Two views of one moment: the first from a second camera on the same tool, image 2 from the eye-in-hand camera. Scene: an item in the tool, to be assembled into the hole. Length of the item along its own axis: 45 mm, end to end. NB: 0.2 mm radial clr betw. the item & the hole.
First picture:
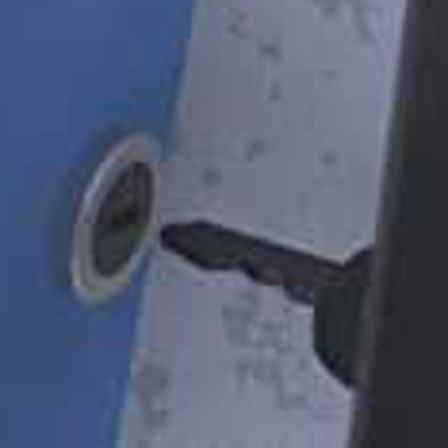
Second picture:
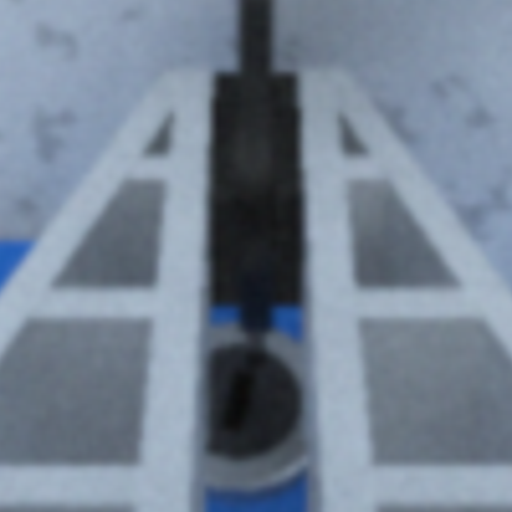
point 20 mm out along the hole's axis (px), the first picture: (303, 276)
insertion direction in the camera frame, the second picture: [0.00, 0.73, 0.68]

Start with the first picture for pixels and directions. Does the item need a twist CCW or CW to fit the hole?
It needs a 13° twist CW.
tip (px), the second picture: (256, 360)
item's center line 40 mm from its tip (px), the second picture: (255, 94)
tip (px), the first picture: (163, 233)
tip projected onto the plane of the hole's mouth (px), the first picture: (133, 224)
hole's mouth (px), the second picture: (238, 400)
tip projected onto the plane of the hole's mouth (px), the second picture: (256, 379)
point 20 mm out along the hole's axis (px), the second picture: (237, 283)
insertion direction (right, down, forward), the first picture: [-0.94, -0.25, 0.24]
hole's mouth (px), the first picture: (123, 219)
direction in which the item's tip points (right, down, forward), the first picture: [-0.94, -0.25, 0.24]

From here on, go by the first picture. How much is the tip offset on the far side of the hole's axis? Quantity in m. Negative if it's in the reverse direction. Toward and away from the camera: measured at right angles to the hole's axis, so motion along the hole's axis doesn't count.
0.0028

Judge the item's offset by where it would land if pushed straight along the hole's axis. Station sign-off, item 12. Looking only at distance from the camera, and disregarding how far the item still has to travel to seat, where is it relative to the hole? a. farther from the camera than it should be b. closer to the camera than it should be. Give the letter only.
a

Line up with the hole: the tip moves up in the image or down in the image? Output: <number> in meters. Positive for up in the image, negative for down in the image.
0.0001

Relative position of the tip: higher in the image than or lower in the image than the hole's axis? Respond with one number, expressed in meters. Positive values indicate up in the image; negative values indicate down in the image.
-0.0001
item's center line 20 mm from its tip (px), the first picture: (343, 290)
